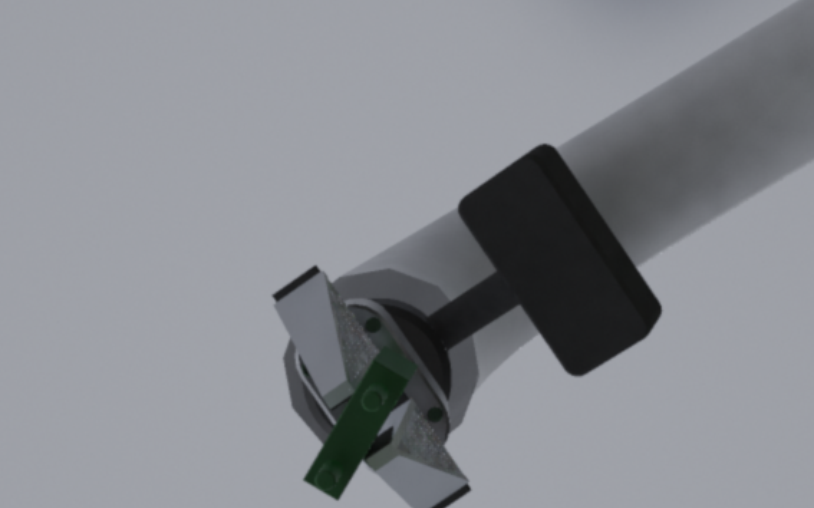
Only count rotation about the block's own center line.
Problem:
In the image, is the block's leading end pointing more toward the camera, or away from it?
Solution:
toward
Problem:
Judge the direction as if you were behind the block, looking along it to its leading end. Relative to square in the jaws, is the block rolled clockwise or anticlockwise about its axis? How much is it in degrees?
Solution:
25° clockwise
